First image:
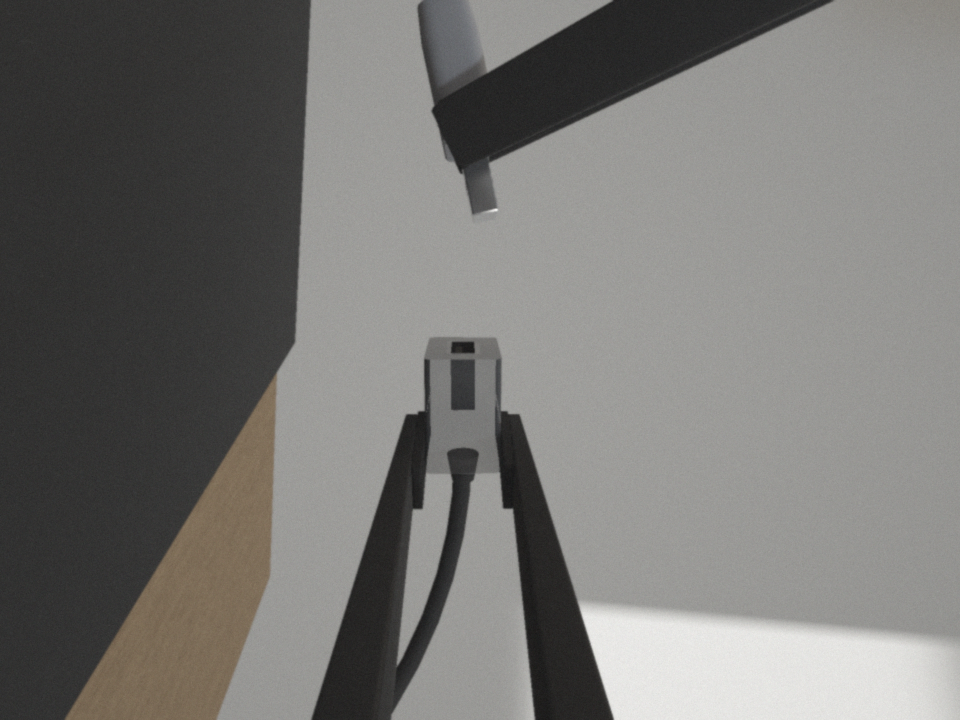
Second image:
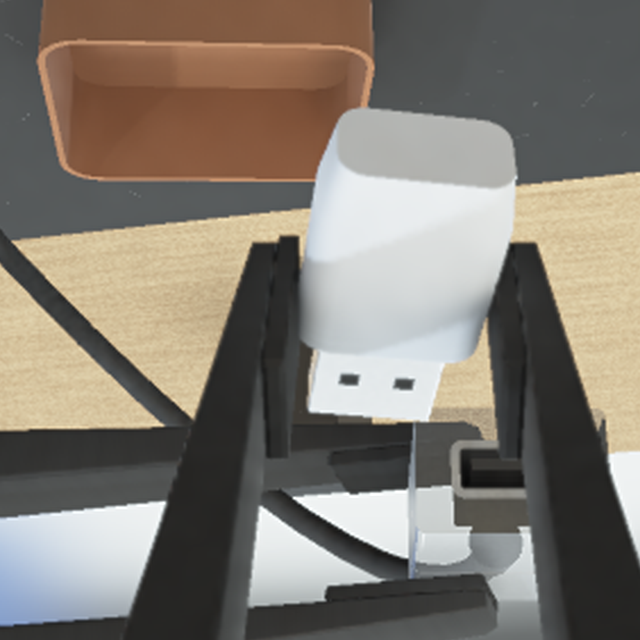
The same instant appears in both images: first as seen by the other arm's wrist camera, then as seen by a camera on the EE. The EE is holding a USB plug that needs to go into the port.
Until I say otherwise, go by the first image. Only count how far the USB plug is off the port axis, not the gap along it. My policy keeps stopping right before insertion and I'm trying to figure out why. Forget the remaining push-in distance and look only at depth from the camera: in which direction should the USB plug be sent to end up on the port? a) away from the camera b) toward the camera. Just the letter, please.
a
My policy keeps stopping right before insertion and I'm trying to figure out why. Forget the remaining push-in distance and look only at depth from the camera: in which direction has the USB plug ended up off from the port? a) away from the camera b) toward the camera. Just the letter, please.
b
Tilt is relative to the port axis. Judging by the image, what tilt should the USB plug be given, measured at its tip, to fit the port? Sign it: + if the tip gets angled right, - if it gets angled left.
-12°
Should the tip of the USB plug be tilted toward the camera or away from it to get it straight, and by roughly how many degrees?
Away from the camera, 7°
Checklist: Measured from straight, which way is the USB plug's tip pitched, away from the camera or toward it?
The tip is pitched 7° toward the camera.
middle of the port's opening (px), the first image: (462, 347)
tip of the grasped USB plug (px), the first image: (485, 217)
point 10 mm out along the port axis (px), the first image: (462, 300)
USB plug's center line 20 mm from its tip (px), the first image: (461, 102)
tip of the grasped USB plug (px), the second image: (368, 399)
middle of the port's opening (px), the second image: (513, 468)
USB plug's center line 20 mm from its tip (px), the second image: (399, 263)
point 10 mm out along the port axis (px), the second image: (521, 433)
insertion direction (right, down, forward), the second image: [-0.04, 0.61, 0.79]
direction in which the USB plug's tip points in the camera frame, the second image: [-0.16, 0.75, 0.64]
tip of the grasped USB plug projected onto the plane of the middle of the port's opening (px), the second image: (364, 501)
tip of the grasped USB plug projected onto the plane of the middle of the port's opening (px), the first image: (484, 366)
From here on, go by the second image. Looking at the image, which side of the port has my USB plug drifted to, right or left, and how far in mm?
Left, 16 mm
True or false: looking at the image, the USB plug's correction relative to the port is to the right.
True
